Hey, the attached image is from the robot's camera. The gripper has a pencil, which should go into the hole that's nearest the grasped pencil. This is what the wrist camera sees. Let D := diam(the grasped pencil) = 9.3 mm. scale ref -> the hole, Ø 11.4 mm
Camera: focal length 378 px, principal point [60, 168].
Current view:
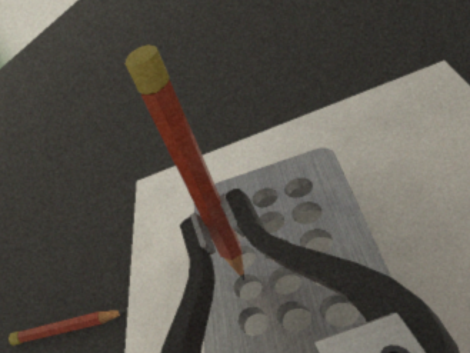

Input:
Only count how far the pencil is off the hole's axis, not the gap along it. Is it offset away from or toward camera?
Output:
Away

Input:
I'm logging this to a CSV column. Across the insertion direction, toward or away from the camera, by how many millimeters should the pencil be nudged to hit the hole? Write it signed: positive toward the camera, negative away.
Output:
3.5

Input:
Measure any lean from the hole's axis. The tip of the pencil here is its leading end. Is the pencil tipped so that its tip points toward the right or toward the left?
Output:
Its tip points toward the left.

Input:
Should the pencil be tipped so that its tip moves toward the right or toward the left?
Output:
Its tip should move toward the right.

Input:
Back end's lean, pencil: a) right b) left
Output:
a
